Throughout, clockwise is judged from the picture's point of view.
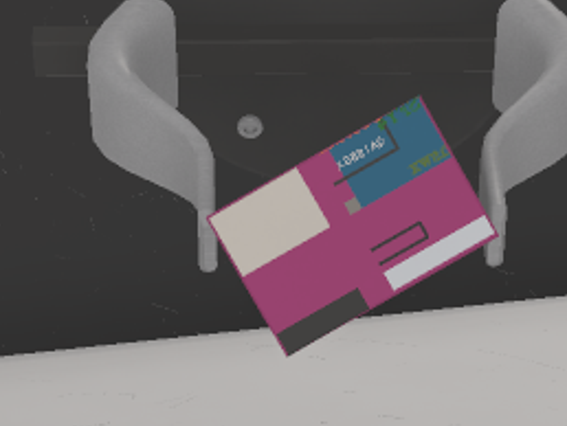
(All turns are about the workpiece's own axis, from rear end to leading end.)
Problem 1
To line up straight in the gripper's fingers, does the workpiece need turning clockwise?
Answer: yes
